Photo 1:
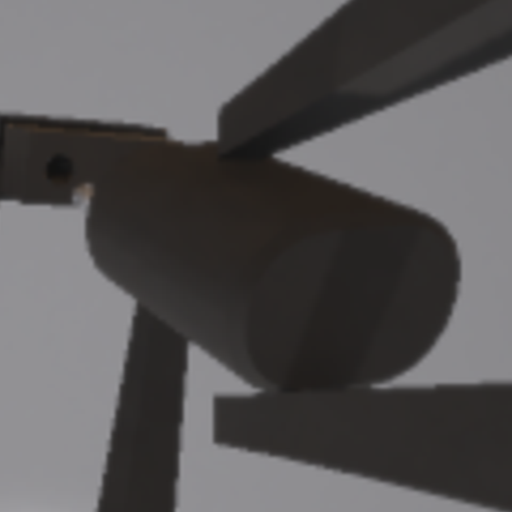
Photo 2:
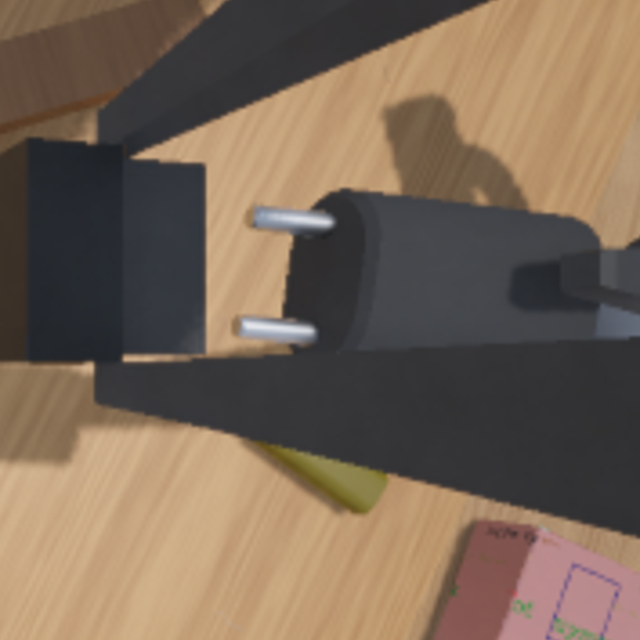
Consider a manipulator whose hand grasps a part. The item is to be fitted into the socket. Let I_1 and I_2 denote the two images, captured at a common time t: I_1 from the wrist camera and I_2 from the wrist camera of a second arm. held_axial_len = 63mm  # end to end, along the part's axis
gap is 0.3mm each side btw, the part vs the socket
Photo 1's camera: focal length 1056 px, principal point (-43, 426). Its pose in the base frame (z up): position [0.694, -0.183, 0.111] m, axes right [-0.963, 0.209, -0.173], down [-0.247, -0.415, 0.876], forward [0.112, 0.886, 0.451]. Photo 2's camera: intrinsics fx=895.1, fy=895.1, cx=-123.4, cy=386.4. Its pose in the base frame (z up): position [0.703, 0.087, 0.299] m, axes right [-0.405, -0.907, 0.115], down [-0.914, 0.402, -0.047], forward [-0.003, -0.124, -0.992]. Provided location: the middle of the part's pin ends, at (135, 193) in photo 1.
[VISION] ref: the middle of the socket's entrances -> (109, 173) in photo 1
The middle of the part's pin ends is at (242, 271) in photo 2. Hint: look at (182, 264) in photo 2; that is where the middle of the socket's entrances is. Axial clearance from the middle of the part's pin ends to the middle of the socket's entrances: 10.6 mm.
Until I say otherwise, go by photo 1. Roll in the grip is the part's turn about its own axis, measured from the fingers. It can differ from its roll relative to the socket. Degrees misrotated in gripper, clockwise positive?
-7.8°

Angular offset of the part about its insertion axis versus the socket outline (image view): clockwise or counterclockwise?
counterclockwise

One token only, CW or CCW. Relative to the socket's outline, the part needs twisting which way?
CW

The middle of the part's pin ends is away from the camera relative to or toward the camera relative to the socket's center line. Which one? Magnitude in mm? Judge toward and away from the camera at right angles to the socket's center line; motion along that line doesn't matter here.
away, 1.6 mm

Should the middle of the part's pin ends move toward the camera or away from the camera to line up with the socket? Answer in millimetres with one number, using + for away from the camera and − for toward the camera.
-1.6

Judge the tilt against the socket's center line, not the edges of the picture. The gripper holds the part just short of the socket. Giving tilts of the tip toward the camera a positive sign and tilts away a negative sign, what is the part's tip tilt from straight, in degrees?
+4.9°

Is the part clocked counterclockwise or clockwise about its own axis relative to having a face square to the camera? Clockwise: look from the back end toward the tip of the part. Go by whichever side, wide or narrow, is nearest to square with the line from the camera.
counterclockwise
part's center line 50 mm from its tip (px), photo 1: (295, 278)
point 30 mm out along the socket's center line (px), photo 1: (177, 195)
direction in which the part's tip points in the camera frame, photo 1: [-0.27, -0.42, 0.87]
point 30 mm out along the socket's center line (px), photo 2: (326, 270)
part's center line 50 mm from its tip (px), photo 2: (488, 296)
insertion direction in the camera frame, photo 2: [-0.96, 0.00, -0.27]
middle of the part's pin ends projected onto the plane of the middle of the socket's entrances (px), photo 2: (189, 269)
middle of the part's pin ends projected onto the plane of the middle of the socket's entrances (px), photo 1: (114, 185)
